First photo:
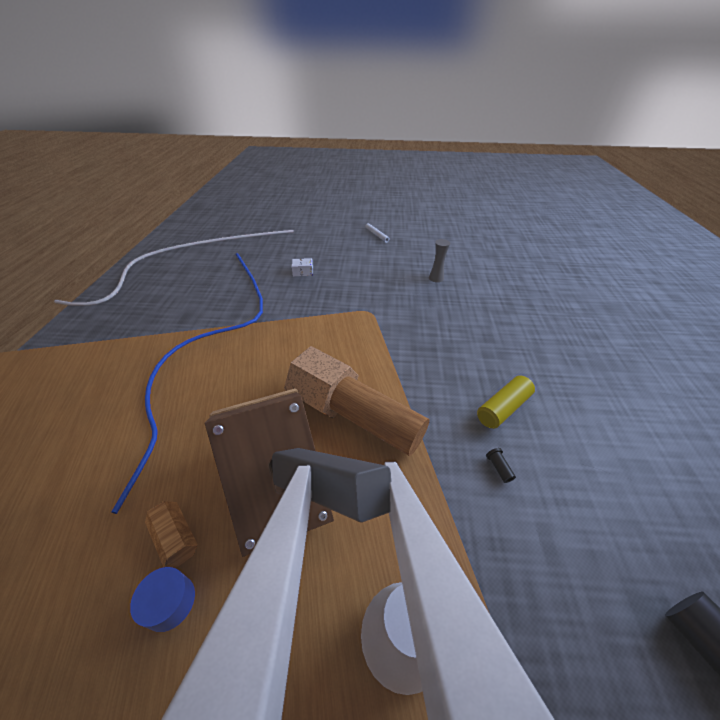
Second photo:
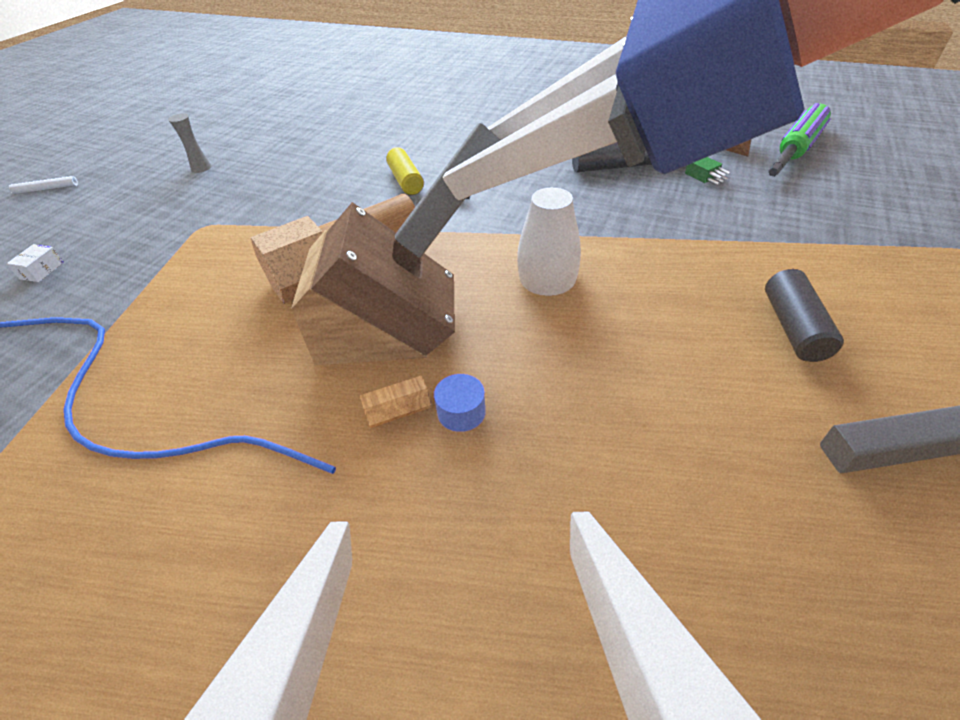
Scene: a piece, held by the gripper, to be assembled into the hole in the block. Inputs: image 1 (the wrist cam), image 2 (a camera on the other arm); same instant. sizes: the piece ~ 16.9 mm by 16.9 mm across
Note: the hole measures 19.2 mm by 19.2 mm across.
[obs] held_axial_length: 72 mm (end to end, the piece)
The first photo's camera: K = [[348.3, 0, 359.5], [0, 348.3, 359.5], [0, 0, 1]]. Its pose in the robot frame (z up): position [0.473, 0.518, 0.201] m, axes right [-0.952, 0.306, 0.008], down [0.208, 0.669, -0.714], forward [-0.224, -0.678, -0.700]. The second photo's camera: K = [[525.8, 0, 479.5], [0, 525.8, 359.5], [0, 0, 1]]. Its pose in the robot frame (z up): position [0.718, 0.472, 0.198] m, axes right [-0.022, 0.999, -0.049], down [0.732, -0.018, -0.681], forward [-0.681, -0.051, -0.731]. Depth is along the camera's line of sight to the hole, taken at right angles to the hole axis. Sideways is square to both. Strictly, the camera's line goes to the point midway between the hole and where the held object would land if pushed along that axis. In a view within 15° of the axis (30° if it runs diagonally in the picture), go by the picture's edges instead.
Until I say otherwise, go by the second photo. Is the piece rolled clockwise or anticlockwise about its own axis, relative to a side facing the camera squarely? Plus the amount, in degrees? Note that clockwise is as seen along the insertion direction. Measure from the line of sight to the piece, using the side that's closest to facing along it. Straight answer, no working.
6 degrees anticlockwise

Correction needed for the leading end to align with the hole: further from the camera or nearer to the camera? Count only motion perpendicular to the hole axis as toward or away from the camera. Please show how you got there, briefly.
The second photo: leading end at (407, 246), hole at (407, 259)
The first photo: leading end at (287, 466), hole at (289, 472)
Let g be the gap along the axis, d the offset away from the second photo's camera, and s the offset downward in the second photo
s ≈ -4.8 mm
In the second photo it looks 4.6 mm out along the axis: 0.87 g + 0.49 d = 4.6
In the first photo it looks -0.3 mm across the axis (right is positive): 0.93 d - 0.37 s = -0.3
Solving: g = 6.5 mm, d = -2.2 mm
Answer: Further

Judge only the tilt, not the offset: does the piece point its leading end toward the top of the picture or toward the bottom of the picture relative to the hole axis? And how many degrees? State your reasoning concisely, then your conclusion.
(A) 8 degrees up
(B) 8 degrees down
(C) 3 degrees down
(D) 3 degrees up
Leading end at (407, 246)
50 mm back along its center line: (464, 170)
If it were straight, that would be at (470, 183)
The difference has a component of 14.1 px toward the top of the picture
At about 2.04 px/mm, that's 14.1 / 2.04 = 6.9 mm
Its rear end leans asin(6.9 / 50) = 8° that way, so its leading end points toward the bottom of the picture
Answer: B

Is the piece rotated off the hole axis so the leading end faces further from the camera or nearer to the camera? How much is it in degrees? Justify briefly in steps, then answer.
If it were straight, the piece would be seen about 62° from end-on
It's seen about 82° from end-on
Its rear end leans 82 - 62 = 20° further from the camera, so its leading end points nearer to the camera
Answer: 20 degrees nearer

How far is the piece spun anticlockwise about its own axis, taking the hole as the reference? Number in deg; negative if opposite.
-13
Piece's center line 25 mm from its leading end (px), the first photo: (310, 473)
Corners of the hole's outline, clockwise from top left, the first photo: (267, 461), (302, 449), (311, 482), (276, 494)
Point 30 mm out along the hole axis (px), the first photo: (294, 491)
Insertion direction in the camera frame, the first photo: [-0.27, 0.02, 0.96]
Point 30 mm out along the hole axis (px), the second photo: (443, 224)
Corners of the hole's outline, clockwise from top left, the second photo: (395, 239), (421, 258), (420, 279), (392, 259)
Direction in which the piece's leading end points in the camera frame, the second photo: [-0.63, 0.75, 0.22]
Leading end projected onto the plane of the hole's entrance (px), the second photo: (400, 254)
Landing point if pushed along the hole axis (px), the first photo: (286, 462)

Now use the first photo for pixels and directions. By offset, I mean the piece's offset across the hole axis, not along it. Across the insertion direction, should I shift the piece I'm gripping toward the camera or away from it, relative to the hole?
I should shift it away from the camera.

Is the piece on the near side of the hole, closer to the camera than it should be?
Yes
